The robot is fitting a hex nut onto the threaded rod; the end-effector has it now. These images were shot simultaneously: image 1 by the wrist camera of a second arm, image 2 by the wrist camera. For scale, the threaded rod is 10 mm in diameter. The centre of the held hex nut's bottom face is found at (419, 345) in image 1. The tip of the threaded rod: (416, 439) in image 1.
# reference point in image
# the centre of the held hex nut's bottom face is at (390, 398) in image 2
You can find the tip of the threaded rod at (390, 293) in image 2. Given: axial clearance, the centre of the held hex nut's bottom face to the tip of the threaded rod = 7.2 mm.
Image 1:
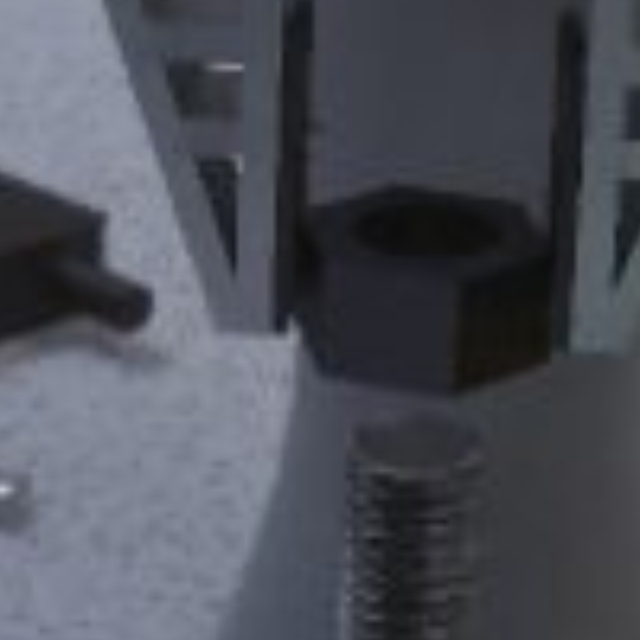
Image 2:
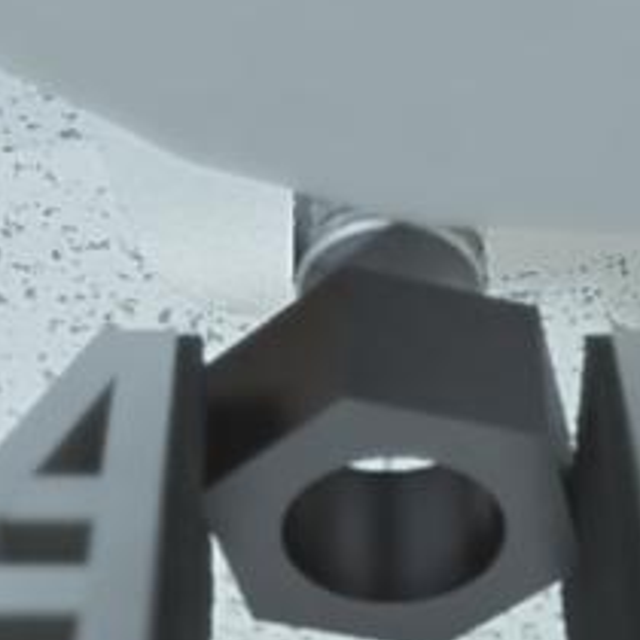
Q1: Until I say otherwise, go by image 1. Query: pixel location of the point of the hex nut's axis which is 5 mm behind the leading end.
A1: (423, 278)
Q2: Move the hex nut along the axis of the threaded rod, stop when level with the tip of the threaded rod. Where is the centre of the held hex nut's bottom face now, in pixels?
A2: (414, 439)
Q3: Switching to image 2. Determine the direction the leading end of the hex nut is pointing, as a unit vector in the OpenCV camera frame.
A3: [0.00, -0.78, 0.63]
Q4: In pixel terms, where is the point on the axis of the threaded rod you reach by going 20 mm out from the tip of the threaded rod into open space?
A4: (398, 608)
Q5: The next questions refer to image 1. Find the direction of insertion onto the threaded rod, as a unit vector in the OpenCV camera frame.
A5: [-0.05, 0.96, 0.28]
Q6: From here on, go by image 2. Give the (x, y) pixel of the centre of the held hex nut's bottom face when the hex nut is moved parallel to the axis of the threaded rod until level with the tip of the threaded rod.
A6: (387, 293)
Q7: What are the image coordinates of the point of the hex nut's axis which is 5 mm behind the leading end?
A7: (392, 476)
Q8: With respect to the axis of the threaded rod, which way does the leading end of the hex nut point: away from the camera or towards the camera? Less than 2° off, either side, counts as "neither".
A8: neither
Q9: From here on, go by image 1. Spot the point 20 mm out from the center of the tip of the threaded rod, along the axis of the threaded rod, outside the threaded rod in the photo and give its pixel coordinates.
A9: (430, 171)
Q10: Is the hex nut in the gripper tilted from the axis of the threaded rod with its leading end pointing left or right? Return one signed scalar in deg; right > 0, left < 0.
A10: 0
